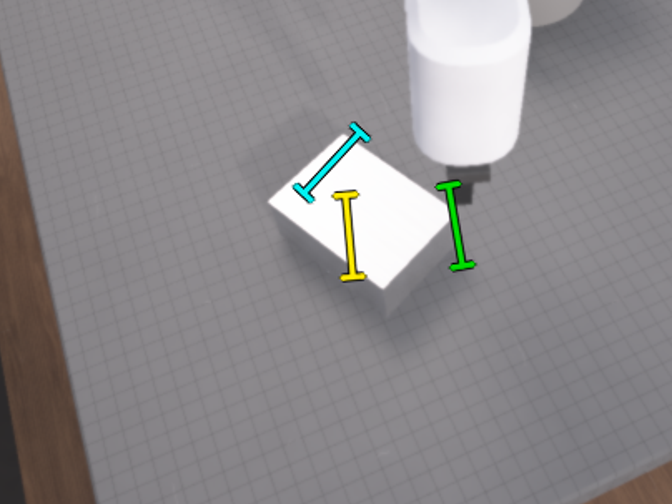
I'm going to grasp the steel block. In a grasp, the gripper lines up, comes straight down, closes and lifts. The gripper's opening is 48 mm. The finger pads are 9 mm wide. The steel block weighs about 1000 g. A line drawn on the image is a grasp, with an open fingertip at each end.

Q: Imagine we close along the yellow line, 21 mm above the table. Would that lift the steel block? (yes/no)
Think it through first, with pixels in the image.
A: Open fingertips: (345, 195) and (352, 276)
Way in: a finger hits the steel block at (351, 180).
Answer: no
